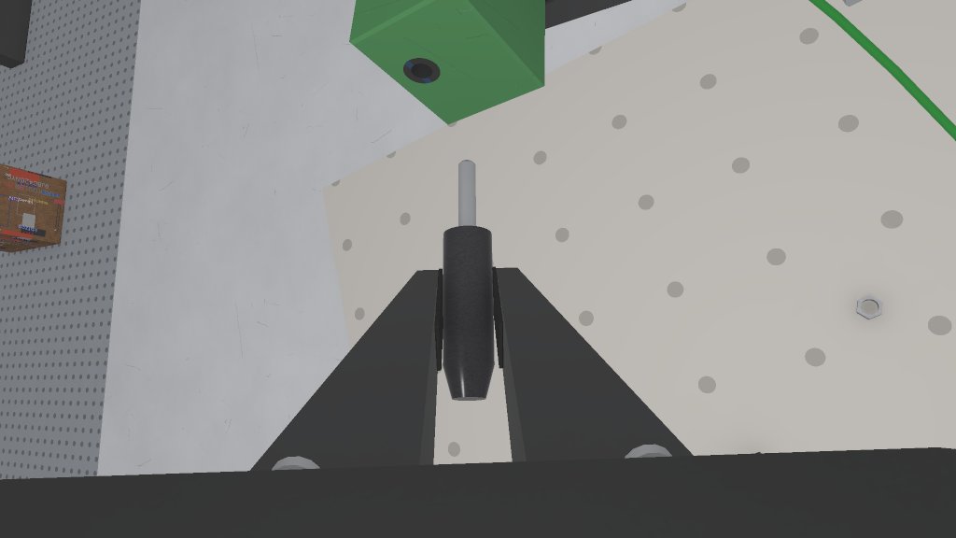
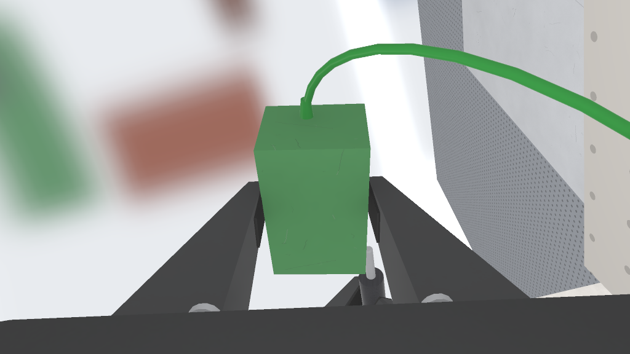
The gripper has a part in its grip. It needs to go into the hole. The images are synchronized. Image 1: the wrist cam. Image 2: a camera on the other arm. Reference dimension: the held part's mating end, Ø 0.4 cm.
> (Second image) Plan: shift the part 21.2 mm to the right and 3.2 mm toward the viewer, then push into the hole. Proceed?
Not yet. That move goes the wrong way. Swing the part's tail end 6 degrees to the left, pivoting on its tip. Move the part 21.2 mm to the left and 3.2 mm toward the viewer. Then slide it straight in.
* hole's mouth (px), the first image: [421, 70]
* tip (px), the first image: [466, 162]
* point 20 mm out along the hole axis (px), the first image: [413, 150]
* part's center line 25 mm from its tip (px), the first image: [467, 264]
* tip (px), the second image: [367, 248]
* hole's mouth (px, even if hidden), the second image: [314, 236]
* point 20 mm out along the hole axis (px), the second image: [317, 270]
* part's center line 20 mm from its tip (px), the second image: [371, 279]
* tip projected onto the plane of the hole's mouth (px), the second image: [368, 230]
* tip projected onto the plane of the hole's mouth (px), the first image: [469, 126]
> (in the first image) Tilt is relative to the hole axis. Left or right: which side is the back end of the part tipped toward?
Right
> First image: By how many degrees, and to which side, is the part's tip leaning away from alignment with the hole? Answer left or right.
4 degrees, left
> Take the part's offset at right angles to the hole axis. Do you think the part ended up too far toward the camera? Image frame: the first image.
No
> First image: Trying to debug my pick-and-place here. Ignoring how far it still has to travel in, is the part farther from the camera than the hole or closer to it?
Farther
